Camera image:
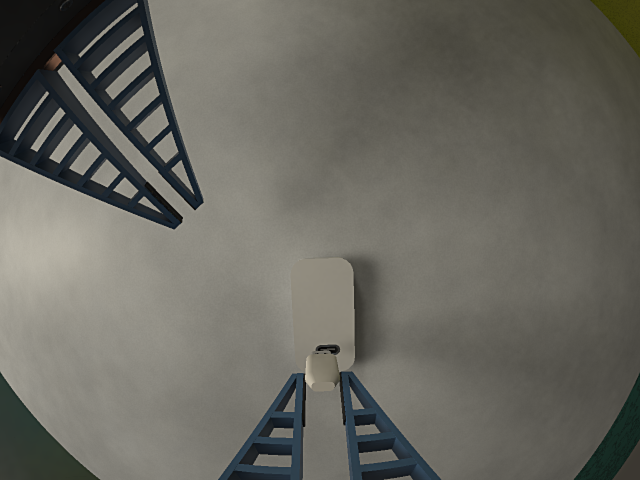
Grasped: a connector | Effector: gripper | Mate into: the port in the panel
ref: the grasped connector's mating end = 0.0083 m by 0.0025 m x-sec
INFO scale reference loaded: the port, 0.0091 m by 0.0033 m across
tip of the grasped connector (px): [321, 353]
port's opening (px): [327, 350]
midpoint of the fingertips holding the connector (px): [322, 376]
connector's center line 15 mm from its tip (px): [321, 368]
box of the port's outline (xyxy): [317, 346, 337, 353]
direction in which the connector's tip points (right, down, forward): [-0.02, 0.01, 1.00]
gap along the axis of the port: 7.9 mm
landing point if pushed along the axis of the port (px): [320, 346]

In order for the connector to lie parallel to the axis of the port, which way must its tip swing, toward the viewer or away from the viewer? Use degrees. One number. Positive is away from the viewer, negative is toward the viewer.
0

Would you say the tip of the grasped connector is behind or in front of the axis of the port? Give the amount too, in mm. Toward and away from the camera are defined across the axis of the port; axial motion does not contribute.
1.9 mm in front

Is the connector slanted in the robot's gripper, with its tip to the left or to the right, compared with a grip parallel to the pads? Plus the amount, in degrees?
1 degree left
